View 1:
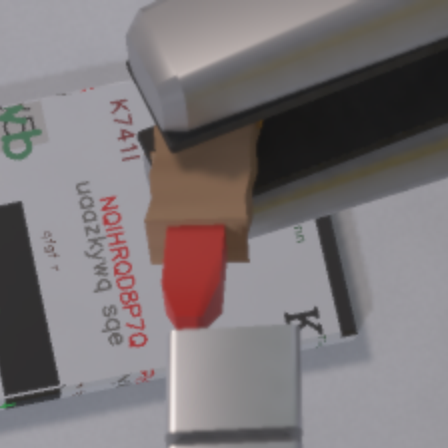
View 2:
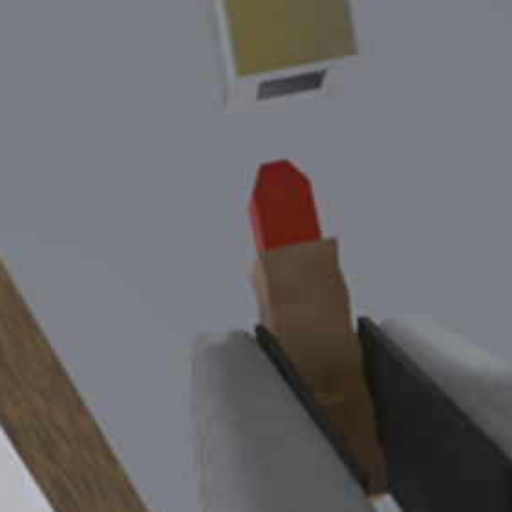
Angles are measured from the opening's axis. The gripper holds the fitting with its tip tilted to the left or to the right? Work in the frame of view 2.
The tip is tilted to the left.

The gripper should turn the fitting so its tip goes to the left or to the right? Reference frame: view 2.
So the tip goes to the right.

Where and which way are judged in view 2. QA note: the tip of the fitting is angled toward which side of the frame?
Left

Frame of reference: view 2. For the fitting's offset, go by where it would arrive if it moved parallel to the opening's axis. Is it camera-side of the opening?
No.

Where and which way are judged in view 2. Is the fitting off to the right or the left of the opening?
It's off to the left.

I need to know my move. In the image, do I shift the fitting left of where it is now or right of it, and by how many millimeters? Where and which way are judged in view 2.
Right of it, 2.5 mm

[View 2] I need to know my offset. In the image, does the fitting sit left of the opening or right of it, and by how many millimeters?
Left of it, 2.5 mm

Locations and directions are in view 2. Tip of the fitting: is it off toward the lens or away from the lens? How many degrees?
Away from the lens, 4°

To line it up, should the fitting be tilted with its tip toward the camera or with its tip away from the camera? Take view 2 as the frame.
Tilt it 4° with its tip toward the camera.
